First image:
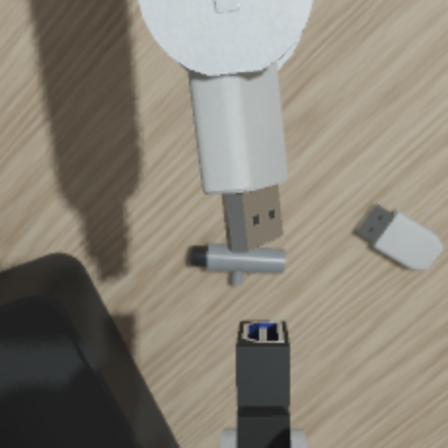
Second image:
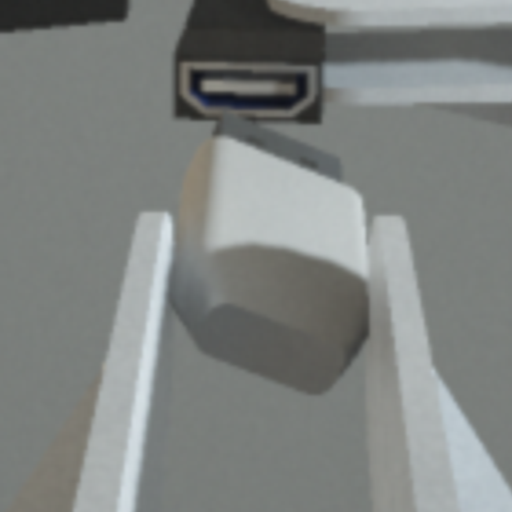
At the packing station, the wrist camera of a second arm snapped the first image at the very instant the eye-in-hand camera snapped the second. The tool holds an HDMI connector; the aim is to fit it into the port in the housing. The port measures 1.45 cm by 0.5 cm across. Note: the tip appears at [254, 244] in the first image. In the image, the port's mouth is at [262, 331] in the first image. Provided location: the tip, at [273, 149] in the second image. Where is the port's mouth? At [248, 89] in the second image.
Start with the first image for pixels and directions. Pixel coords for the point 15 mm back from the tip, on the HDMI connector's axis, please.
[243, 149]
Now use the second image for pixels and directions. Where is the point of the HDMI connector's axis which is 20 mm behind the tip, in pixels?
[272, 251]
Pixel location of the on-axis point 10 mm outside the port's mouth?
[242, 120]
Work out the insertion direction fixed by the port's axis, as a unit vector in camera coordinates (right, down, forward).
[0.06, -0.25, 0.97]
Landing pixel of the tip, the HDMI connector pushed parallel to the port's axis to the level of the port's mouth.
[279, 101]
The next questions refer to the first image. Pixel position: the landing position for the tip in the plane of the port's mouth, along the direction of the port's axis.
[254, 336]
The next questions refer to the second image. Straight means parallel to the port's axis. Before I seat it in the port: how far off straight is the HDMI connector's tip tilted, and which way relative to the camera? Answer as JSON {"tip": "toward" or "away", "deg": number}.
{"tip": "toward", "deg": 6}
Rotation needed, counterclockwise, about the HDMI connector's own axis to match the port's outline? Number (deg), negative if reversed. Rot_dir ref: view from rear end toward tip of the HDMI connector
24
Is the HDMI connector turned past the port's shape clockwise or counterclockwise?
clockwise
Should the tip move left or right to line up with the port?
Left
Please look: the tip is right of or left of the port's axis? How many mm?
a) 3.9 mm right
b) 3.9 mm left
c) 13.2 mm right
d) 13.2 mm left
a
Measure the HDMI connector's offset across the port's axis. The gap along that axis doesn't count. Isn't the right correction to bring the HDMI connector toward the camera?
Yes
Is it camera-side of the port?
No.
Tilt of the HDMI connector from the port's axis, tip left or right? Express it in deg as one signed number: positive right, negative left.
-3
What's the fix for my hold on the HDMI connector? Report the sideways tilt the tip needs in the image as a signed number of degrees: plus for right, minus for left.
3°
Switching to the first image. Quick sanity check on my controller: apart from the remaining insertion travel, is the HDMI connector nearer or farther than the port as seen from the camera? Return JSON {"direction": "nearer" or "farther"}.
{"direction": "nearer"}
